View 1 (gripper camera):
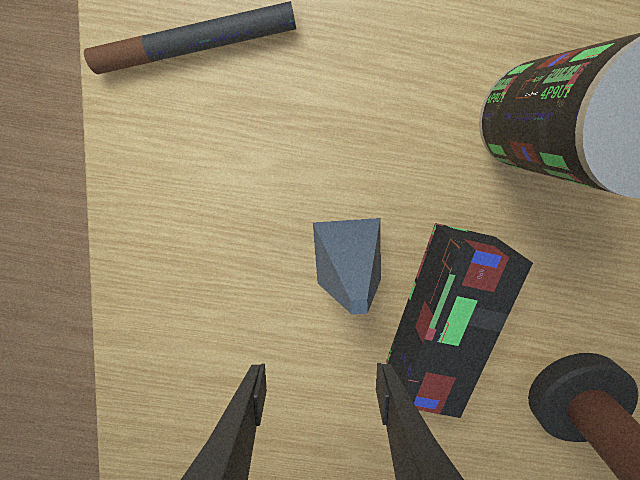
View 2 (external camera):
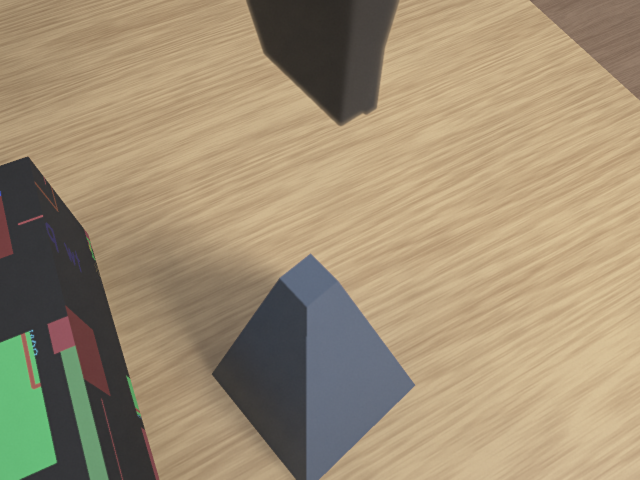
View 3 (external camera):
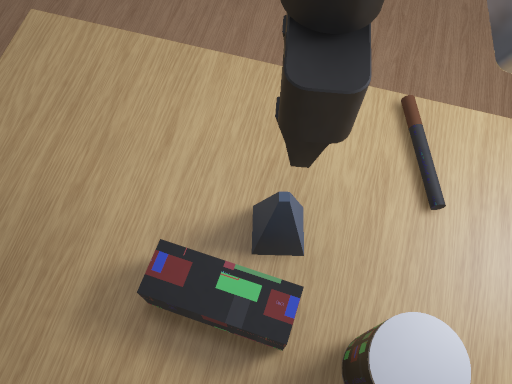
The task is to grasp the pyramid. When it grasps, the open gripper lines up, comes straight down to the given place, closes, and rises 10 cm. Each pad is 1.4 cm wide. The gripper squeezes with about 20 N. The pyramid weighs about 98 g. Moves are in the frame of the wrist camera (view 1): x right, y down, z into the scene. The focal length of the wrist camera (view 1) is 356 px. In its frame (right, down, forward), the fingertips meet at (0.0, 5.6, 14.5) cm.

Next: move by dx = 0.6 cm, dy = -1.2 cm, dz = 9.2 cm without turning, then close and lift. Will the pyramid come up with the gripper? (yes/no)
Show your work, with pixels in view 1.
Open fingertips: (295, 305) and (362, 304)
Their height above the table: 6.7 cm
Way in: a finger hits the pyramid at (367, 311).
Answer: no
